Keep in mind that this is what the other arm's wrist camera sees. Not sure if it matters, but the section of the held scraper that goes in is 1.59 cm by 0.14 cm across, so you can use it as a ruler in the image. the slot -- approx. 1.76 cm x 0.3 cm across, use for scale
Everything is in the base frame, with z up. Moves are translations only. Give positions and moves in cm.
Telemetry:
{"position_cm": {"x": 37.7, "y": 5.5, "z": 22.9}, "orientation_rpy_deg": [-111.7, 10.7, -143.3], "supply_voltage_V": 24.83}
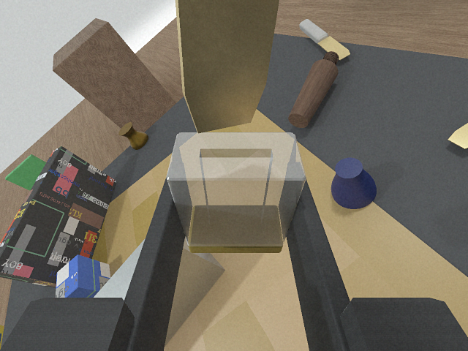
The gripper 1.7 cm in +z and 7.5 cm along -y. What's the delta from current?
{"x": 0.0, "y": -7.5, "z": 1.7}
